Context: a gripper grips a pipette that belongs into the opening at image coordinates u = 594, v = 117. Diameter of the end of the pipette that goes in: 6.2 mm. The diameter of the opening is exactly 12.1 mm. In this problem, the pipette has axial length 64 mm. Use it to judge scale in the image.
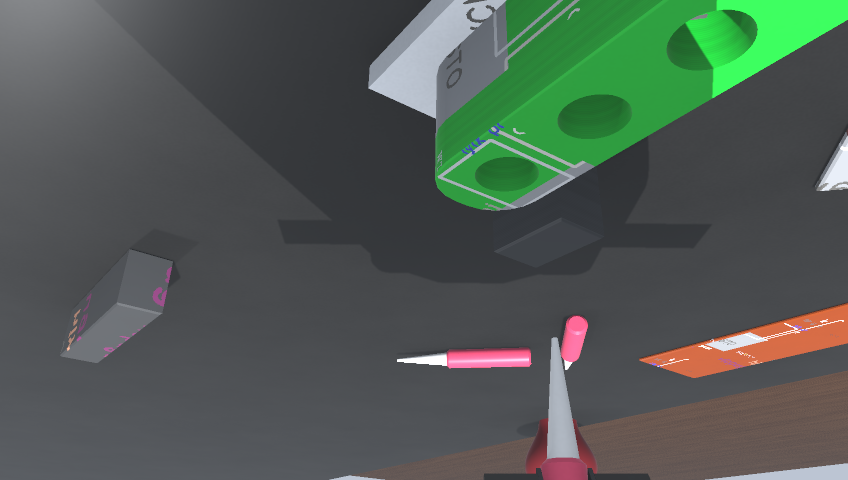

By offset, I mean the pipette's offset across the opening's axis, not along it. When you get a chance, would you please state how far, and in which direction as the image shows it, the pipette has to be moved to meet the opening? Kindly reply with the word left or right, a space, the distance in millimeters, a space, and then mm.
right 11 mm
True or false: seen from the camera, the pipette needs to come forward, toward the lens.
True
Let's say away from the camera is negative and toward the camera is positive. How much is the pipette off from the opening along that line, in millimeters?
-43 mm
